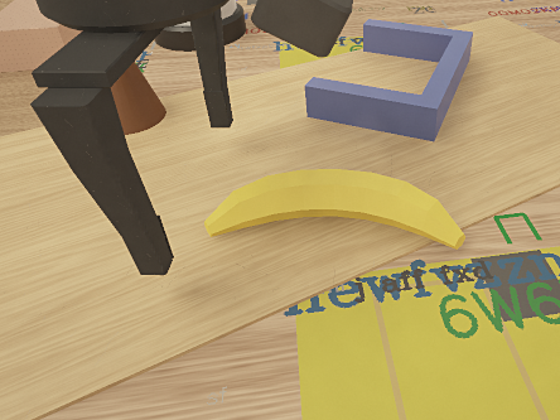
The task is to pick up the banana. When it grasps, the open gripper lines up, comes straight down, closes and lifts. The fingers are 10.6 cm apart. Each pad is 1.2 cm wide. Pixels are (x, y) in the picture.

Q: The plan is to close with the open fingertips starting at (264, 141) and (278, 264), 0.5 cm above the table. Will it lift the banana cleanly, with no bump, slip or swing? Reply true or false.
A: true
